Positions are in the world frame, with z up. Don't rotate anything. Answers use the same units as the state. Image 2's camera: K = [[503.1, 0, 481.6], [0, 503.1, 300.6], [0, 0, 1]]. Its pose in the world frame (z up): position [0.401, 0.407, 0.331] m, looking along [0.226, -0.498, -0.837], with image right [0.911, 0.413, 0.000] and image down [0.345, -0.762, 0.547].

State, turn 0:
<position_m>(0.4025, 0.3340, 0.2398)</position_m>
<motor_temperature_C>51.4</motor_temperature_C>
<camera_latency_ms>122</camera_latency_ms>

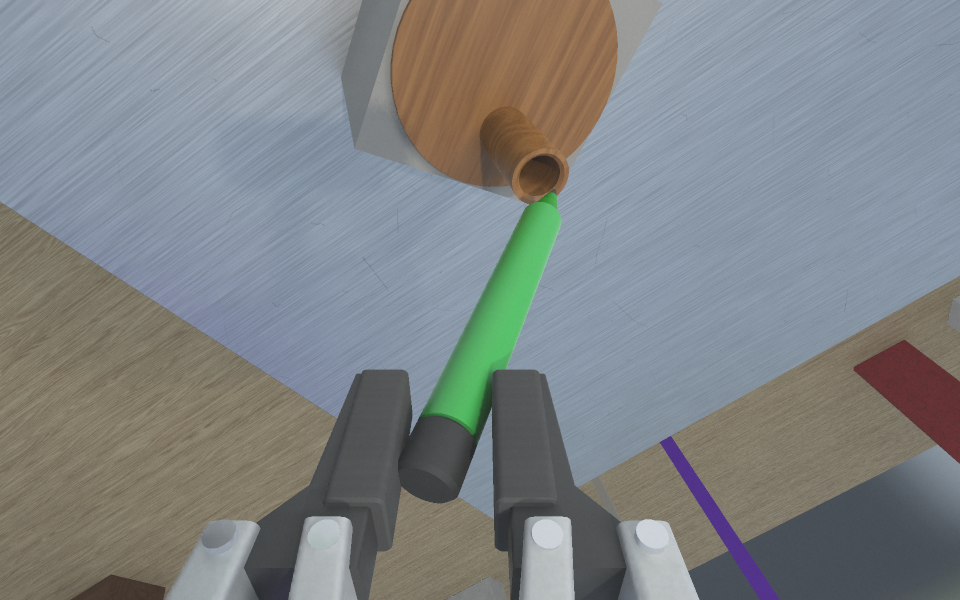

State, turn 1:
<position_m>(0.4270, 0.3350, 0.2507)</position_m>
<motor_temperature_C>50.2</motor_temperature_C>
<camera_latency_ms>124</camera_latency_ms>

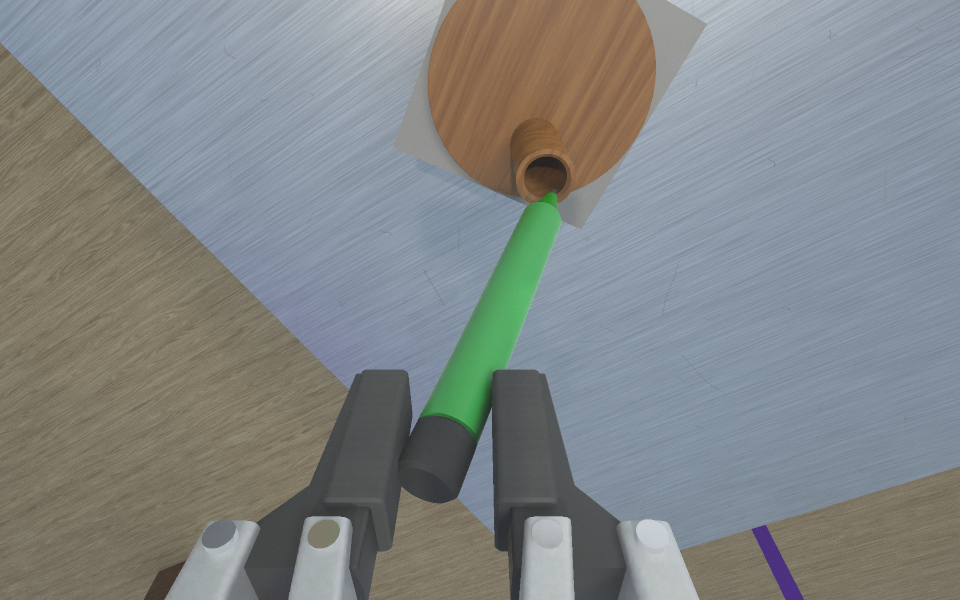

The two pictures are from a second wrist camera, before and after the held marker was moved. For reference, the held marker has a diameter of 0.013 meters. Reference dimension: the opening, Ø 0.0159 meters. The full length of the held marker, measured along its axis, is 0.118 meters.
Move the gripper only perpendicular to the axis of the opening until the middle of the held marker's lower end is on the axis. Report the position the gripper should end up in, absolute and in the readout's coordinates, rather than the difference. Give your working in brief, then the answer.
Now at (0.4270, 0.3350, 0.2507)
Move by (-0.0027, 0.0003, 0.0000)
x: 0.4270 - 0.0027 = 0.4243
y: 0.3350 + 0.0003 = 0.3353
z: 0.2507 + 0.0000 = 0.2507
Answer: (0.4243, 0.3353, 0.2507)
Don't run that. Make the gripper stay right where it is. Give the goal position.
(0.4270, 0.3350, 0.2507)
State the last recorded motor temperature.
50.2 C
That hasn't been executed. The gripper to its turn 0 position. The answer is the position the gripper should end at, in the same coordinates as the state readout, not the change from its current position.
(0.4025, 0.3340, 0.2398)
